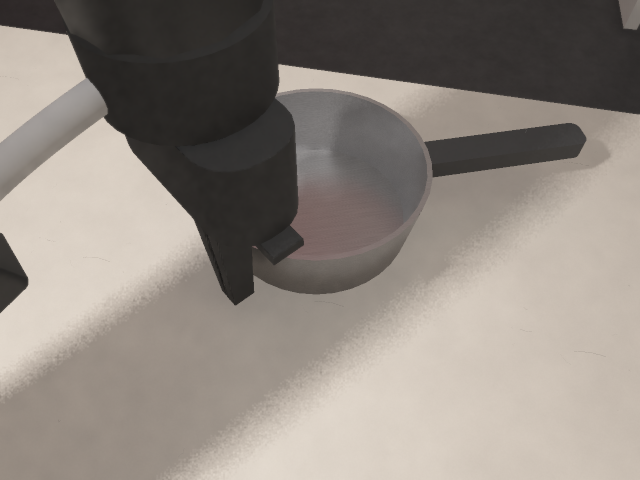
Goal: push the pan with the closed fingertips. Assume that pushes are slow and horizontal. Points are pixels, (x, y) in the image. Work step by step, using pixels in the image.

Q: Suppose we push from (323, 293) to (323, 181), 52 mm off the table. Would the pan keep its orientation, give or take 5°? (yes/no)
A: Center of mass: (325, 196)
Looking along the push, its line passes 2 mm left of the center of mass.
That leaves almost no lever to turn it.
Answer: yes
